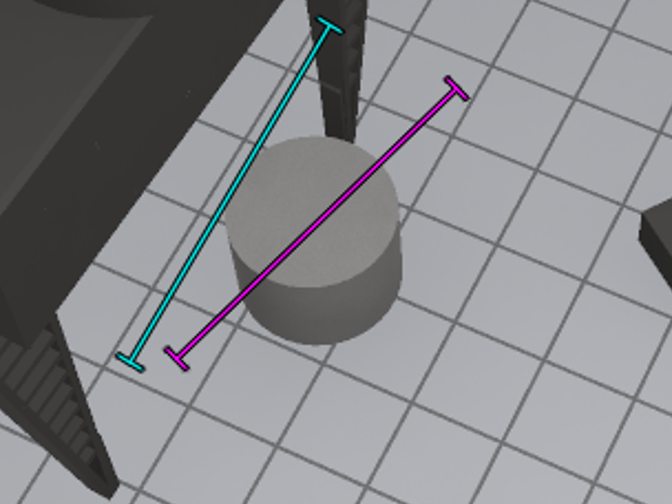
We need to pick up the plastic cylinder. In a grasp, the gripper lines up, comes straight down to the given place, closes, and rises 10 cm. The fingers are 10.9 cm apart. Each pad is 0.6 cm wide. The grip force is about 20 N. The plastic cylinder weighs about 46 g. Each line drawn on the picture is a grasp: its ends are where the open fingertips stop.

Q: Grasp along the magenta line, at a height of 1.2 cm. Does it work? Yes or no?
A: Yes
